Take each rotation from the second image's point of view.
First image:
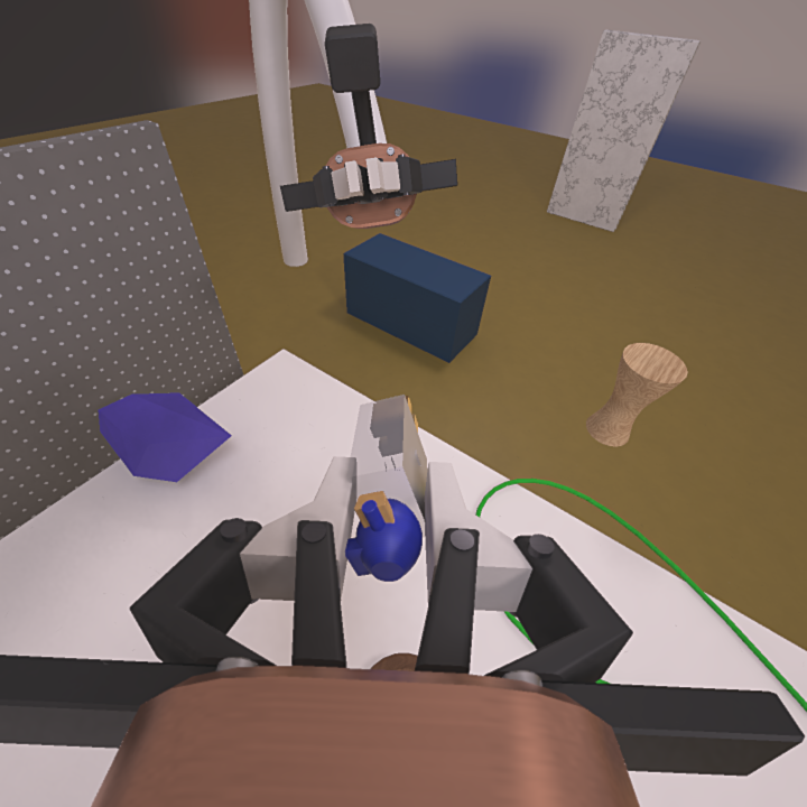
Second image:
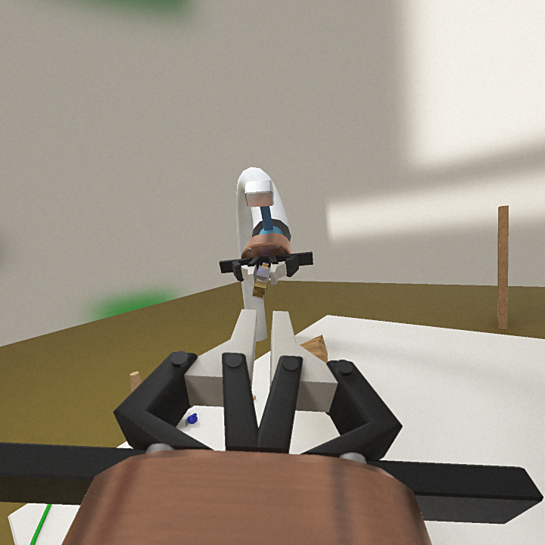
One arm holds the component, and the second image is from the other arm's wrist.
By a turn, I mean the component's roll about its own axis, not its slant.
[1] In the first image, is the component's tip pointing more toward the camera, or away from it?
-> Away
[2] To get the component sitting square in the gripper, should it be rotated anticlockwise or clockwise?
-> Anticlockwise
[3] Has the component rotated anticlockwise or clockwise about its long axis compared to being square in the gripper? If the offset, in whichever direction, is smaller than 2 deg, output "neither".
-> Clockwise
